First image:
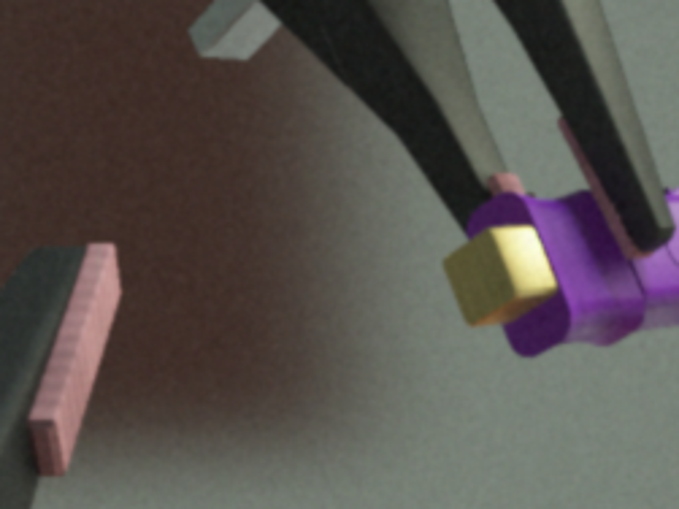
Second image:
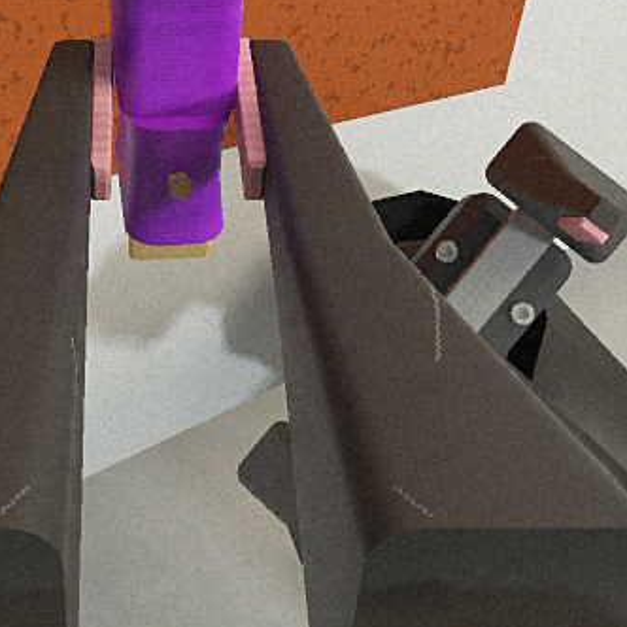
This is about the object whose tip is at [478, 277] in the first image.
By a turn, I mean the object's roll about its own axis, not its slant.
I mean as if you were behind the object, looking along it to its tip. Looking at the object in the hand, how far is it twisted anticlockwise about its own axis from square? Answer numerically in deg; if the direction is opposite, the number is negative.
5
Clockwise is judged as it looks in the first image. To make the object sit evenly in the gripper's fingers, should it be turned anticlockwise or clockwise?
anticlockwise
